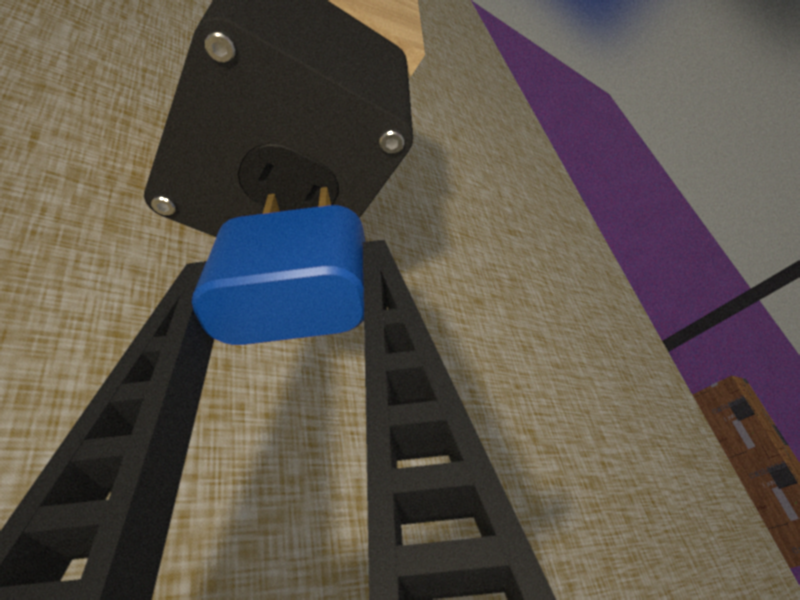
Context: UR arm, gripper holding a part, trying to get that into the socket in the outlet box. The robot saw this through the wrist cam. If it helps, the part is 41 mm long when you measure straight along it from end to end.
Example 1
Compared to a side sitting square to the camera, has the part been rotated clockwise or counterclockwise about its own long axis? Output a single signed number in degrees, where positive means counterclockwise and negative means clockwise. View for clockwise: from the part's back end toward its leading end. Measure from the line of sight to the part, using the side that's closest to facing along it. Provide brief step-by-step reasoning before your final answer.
Across its leading end, its midline runs from [272, 205] to [329, 198]
Square to the camera, that would run from [271, 195] to [329, 208]
So it's rolled about 22° counterclockwise
So: +22
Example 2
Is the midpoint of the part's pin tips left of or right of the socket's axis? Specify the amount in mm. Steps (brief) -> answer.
Leading end at [300, 201], socket at [289, 184]
Gap along the axis ≈ 9.9 mm
Pushed straight in, it lands at [304, 177]
Its miss has a component of 14.1 px right
Scale that way ≈ 4.0 px/mm
Offset = 14.1 / 4.0 = 3.5 mm
So: Right, 3.5 mm
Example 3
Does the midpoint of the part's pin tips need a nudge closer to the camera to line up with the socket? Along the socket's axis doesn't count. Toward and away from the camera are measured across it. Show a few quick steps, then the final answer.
Leading end at [300, 201], socket at [289, 184]
Gap along the axis ≈ 9.9 mm
Pushed straight in, it lands at [304, 177]
Its miss has a component of 10.3 px closer to the camera
Scale that way ≈ 3.16 px/mm
Offset = 10.3 / 3.16 = 3.3 mm
So: No
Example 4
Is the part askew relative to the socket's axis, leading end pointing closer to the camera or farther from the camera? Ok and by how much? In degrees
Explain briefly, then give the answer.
Leading end at [300, 201]
30 mm back along its center line: [287, 275]
If it were straight, that would be at [285, 294]
The difference has a component of 17.3 px closer to the camera
At about 3.32 px/mm, that's 17.3 / 3.32 = 5.2 mm
Its back end leans asin(5.2 / 30) = 10° that way, so its leading end points farther from the camera
So: Farther, 10°
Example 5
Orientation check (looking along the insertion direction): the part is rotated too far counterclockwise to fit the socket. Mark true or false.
True
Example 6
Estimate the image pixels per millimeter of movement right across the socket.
4.0
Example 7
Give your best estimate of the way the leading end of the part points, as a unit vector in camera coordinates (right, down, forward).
[-0.06, -0.63, 0.77]
